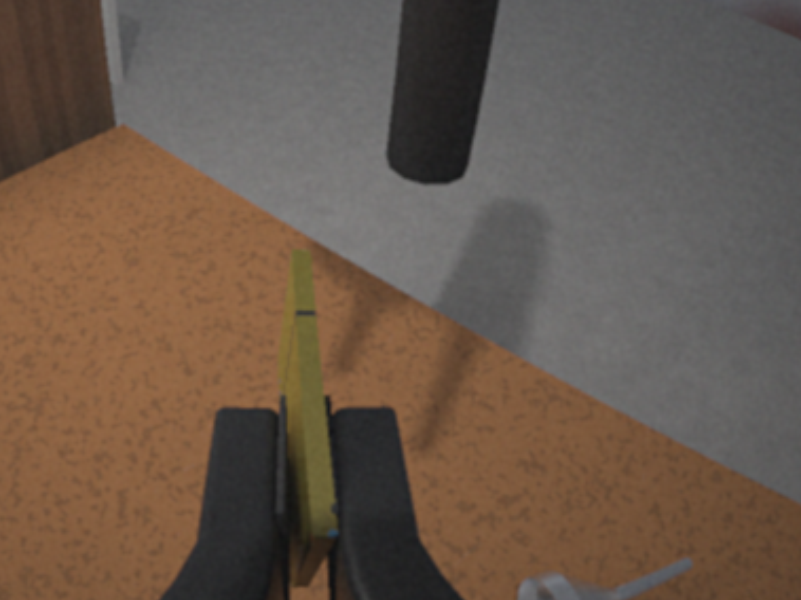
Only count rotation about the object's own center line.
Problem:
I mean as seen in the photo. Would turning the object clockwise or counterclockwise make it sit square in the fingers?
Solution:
counterclockwise
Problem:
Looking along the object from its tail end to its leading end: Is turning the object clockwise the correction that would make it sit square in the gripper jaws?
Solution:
no
